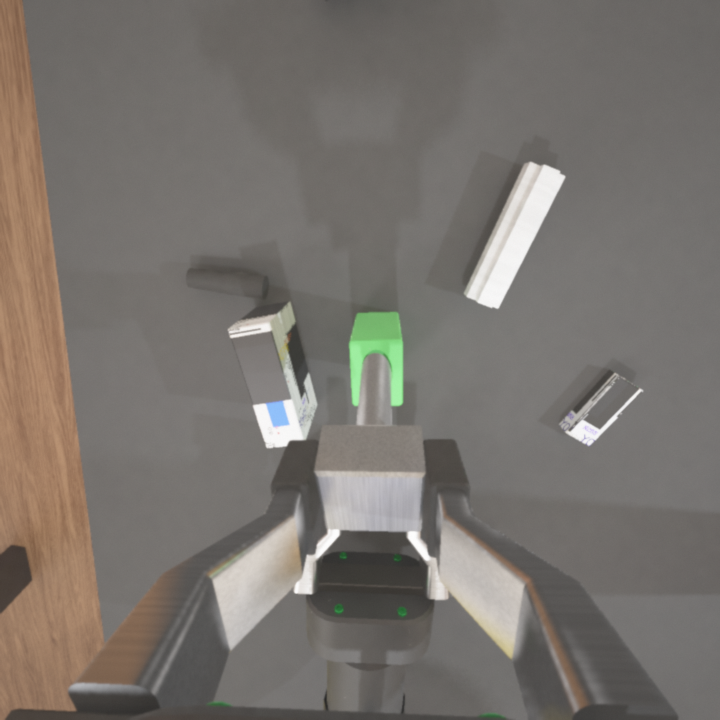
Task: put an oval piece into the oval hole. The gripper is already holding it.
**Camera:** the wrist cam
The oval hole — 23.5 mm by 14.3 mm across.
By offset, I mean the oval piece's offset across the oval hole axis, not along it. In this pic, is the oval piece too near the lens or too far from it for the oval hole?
Too near

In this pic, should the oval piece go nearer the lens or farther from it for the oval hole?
Farther

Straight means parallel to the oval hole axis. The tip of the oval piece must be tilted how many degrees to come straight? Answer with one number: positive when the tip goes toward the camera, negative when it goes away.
-17°

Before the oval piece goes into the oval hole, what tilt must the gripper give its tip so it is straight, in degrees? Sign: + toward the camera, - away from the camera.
-17°

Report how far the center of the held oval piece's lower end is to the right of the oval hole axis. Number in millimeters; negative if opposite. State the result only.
-0.2

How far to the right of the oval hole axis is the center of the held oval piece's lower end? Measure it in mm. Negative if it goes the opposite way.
-0.2

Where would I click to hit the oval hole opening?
[376, 374]

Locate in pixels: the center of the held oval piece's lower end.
[376, 373]

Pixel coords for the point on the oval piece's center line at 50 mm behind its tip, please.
[372, 474]

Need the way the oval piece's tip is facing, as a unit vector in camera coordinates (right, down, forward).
[0.06, -0.62, 0.78]

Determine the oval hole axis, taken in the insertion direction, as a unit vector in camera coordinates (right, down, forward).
[0.05, -0.37, 0.93]

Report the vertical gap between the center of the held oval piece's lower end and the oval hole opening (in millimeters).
10.8 mm

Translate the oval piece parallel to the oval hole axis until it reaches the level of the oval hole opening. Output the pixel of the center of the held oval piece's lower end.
[376, 363]

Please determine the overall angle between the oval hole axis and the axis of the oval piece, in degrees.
17°

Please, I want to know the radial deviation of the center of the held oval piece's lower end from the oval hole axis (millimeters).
5.0 mm
